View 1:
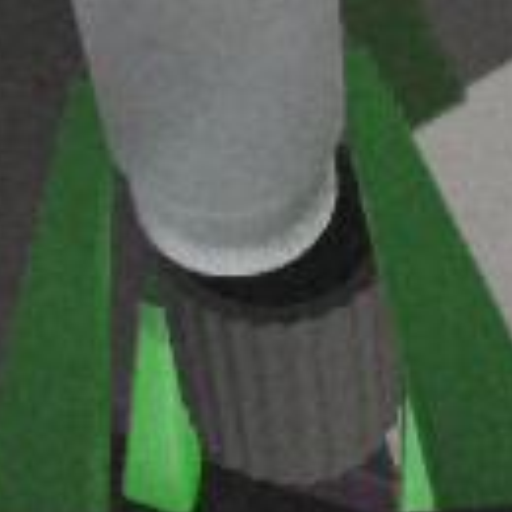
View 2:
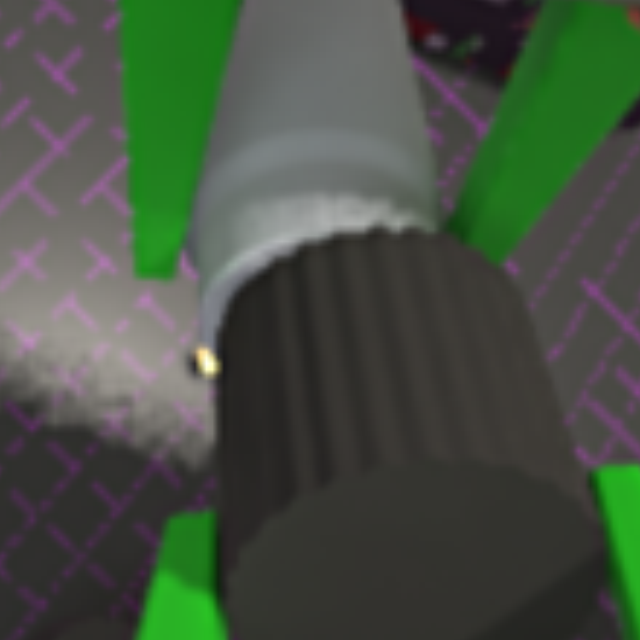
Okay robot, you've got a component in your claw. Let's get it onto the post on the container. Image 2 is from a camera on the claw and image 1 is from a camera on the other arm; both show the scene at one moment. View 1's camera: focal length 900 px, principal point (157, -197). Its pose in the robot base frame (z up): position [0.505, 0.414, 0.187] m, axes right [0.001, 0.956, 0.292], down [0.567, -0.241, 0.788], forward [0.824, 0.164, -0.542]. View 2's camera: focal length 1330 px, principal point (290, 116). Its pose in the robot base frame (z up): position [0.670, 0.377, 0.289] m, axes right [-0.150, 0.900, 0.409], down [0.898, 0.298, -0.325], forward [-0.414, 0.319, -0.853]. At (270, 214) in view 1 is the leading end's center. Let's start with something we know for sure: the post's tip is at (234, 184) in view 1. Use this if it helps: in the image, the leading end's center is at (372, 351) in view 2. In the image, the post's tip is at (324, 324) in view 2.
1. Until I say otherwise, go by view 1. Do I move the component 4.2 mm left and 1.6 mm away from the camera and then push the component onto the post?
No. Swing the component's back end 6° away from the camera, pivoting on its leading end. Then make that move, and guide it straight on.

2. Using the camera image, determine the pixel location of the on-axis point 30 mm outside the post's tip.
(255, 323)

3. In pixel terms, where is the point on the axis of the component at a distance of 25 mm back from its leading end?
(286, 345)

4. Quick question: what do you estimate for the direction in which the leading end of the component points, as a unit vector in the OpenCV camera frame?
[-0.14, -0.92, -0.37]

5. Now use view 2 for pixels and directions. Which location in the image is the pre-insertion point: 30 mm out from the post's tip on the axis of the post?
(354, 584)

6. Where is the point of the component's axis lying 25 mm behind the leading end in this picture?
(410, 554)

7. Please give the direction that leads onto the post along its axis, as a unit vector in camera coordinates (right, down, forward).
[-0.07, -0.63, 0.77]

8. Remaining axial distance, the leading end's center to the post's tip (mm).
4.5 mm

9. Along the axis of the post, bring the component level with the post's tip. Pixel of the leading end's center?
(367, 317)

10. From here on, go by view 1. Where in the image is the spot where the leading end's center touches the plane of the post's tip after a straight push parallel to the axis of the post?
(267, 191)

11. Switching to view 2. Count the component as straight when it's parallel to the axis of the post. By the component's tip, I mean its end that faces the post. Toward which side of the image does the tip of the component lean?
Left

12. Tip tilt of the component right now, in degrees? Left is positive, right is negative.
+2°
